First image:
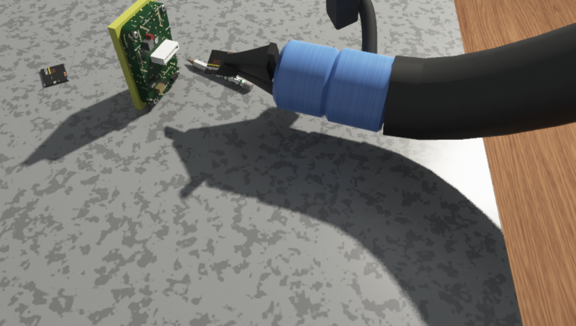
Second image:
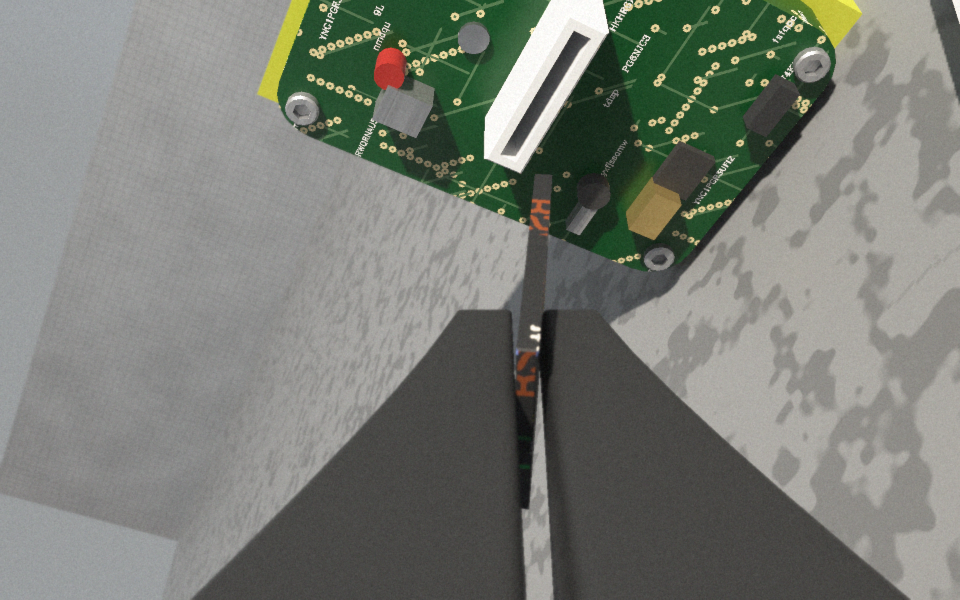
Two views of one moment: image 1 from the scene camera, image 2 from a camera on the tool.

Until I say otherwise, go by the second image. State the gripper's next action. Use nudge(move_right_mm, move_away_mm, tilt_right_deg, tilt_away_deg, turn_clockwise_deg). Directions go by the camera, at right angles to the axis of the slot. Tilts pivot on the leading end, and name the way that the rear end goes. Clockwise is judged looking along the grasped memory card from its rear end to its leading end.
nudge(2.0, 0.1, 5, 3, 26)
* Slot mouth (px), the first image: [171, 53]
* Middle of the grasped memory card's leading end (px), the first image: [208, 61]
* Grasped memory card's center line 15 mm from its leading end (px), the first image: [222, 63]
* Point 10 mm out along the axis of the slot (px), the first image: [180, 55]
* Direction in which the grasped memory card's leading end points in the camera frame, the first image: [-0.94, -0.20, 0.27]
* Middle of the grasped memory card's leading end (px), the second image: [539, 253]
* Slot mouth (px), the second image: [543, 99]
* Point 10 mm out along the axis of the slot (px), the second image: [545, 132]
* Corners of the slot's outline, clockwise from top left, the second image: [573, 30], [591, 38], [516, 162], [499, 155]
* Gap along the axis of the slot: 40 mm
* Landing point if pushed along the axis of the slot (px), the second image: [531, 99]
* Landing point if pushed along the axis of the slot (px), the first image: [170, 52]
